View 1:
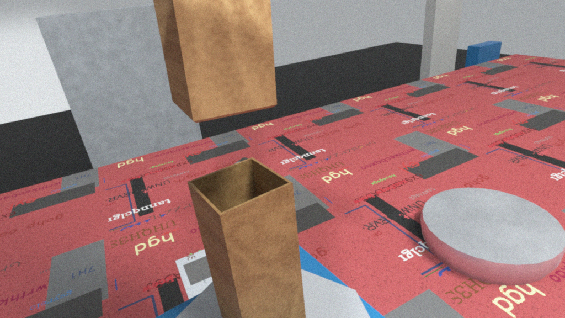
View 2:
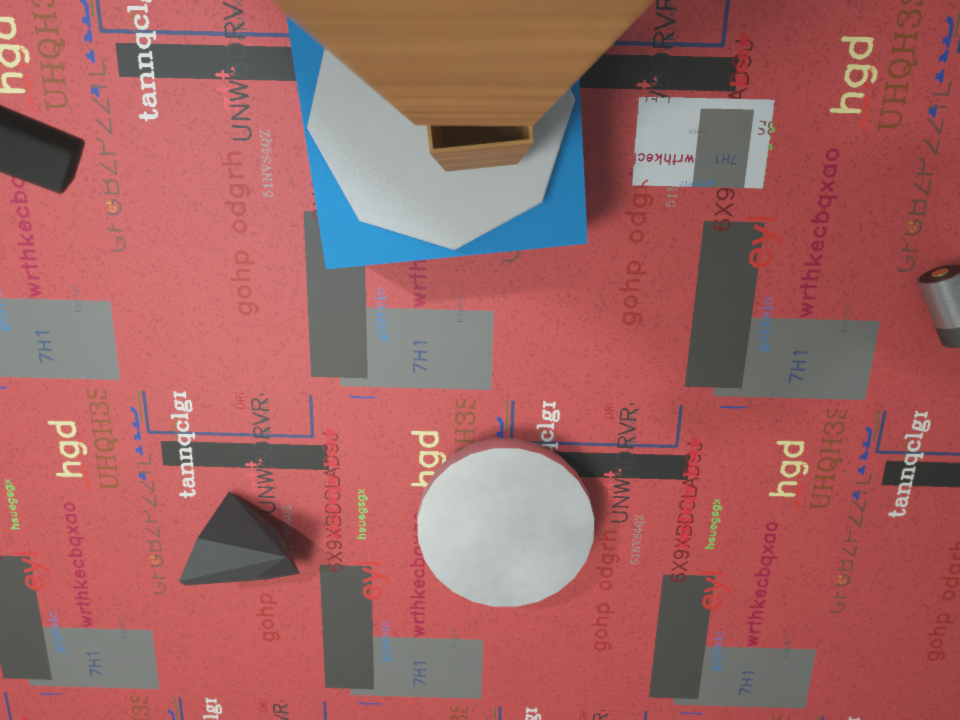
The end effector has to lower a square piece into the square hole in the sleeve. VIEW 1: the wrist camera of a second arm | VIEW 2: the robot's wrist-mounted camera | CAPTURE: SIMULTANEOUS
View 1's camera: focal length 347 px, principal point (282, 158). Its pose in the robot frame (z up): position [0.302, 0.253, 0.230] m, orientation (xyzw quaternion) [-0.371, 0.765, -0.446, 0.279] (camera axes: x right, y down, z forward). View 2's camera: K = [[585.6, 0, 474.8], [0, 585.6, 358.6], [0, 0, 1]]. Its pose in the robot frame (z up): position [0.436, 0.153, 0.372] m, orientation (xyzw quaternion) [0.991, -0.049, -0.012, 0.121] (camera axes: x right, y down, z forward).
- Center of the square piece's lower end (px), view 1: (222, 105)
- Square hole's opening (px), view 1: (238, 182)
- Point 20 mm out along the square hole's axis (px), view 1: (231, 144)
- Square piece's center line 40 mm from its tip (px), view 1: (209, 3)
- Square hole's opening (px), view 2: (476, 92)
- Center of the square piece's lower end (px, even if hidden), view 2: (474, 61)
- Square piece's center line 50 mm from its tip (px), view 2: (472, 14)
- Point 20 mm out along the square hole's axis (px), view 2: (475, 79)
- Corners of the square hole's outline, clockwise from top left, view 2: (421, 43), (521, 32), (529, 139), (432, 149)
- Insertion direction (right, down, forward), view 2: [0.01, -0.24, 0.97]
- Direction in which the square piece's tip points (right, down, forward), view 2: [0.01, -0.29, 0.96]
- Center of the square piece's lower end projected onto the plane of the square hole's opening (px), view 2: (475, 89)
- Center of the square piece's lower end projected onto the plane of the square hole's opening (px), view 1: (236, 183)
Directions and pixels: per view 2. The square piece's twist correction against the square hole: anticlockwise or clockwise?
The twist correction is anticlockwise.
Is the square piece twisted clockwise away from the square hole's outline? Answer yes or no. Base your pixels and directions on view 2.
Yes
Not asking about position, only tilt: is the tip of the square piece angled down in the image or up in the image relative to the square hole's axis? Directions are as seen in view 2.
Up
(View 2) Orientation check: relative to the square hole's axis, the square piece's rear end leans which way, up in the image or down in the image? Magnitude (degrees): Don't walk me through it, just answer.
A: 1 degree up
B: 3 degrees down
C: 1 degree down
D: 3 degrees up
B
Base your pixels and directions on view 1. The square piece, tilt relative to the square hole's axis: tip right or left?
Left
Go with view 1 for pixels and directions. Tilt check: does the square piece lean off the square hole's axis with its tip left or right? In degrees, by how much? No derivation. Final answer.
Left, 3 degrees
